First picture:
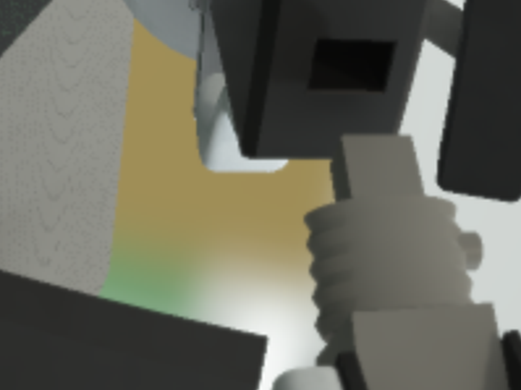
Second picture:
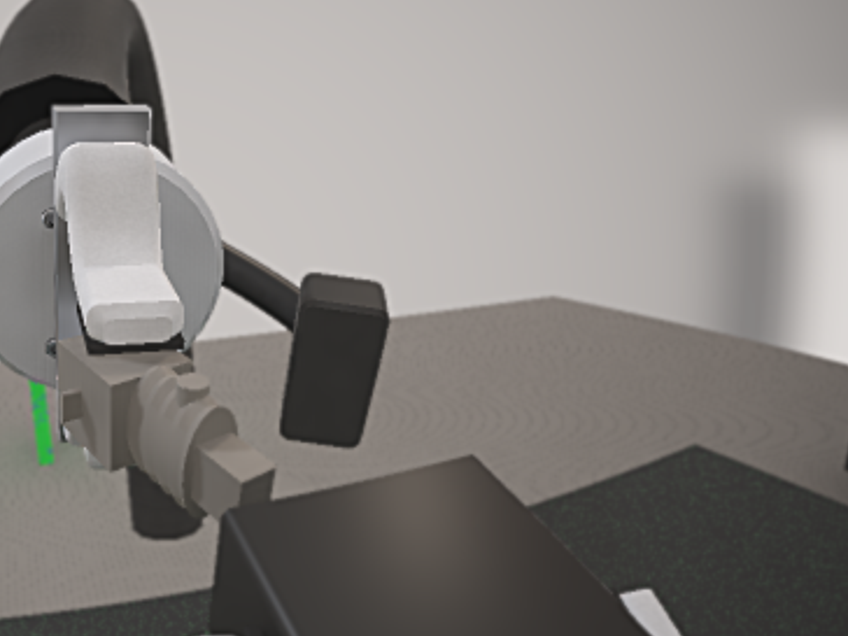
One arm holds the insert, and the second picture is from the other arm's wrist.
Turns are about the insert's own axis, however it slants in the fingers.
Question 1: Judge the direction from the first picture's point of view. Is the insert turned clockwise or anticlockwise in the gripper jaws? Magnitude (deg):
1 degree anticlockwise
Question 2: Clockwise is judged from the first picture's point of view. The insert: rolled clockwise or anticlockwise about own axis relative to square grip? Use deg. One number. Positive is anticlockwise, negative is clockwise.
1
